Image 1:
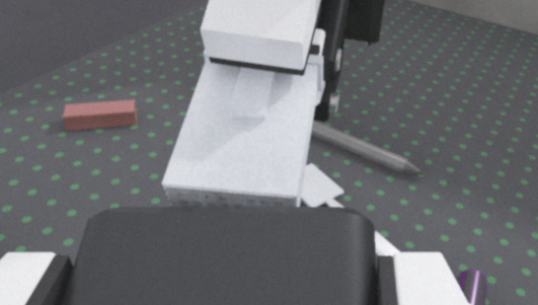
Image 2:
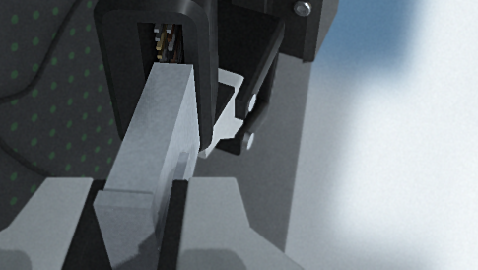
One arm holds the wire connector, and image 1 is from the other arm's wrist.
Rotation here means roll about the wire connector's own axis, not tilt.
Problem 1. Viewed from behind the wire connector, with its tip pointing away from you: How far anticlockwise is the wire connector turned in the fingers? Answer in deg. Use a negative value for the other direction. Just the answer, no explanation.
0
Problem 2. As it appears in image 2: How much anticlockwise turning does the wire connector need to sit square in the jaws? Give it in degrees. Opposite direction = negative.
0
